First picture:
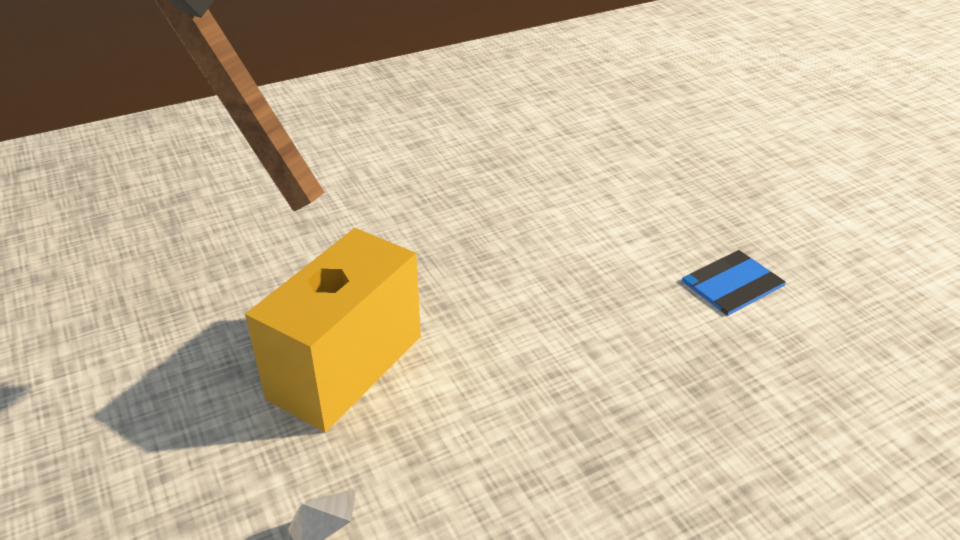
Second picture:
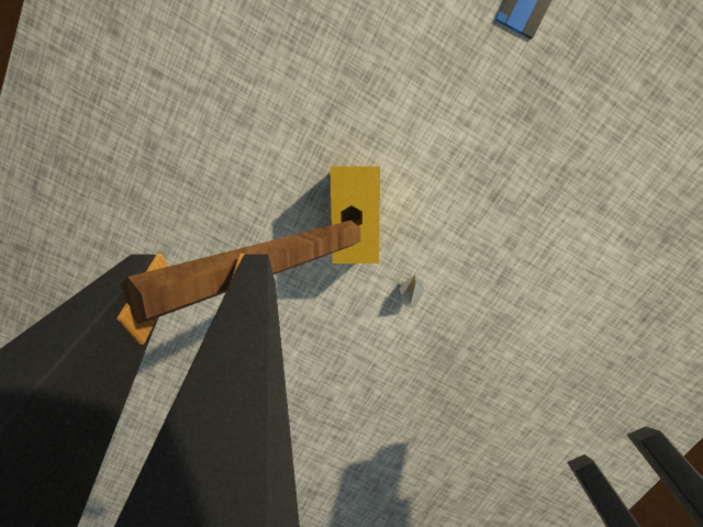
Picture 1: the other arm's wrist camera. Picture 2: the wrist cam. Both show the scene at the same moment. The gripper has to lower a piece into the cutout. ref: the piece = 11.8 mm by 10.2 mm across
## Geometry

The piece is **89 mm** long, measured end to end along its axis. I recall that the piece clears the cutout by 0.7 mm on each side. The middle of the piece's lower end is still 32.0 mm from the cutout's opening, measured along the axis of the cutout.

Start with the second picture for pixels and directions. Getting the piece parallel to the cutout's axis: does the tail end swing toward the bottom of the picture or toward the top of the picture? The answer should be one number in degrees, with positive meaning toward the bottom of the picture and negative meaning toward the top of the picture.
-2
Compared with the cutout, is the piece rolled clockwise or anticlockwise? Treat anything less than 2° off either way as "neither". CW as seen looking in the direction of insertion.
neither
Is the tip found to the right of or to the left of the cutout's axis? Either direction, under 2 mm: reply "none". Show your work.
Tip at (351, 233), cutout at (351, 217)
Gap along the axis ≈ 32.0 mm
Pushed straight in, it lands at (351, 223)
Its miss has a component of 0.4 px to the left
Scale that way ≈ 1.85 px/mm
Offset = 0.4 / 1.85 = 0.2 mm
Answer: none
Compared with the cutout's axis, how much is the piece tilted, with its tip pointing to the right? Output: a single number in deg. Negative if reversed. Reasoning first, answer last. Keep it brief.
Tip at (351, 233)
50 mm back along its center line: (264, 260)
If it were straight, that would be at (350, 261)
The difference has a component of 90.1 px to the left
At about 3.25 px/mm, that's 90.1 / 3.25 = 27.7 mm
Its tail end leans asin(27.7 / 50) = 34° that way, so its tip points to the right
Answer: 34
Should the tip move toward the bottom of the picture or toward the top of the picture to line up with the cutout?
up
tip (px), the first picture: (308, 201)
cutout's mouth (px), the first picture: (328, 280)
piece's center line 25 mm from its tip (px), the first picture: (259, 125)
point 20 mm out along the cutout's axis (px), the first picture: (320, 229)
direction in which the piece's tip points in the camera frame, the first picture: [0.48, 0.82, 0.32]
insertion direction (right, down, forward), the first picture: [-0.01, 0.77, 0.63]
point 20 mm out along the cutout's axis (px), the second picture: (351, 222)
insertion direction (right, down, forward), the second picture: [0.00, -0.26, 0.97]
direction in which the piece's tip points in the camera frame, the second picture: [0.56, -0.25, 0.79]
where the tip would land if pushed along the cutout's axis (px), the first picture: (321, 285)
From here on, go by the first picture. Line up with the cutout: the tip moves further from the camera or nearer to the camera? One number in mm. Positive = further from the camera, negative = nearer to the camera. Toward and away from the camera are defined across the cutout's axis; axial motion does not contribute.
2.0
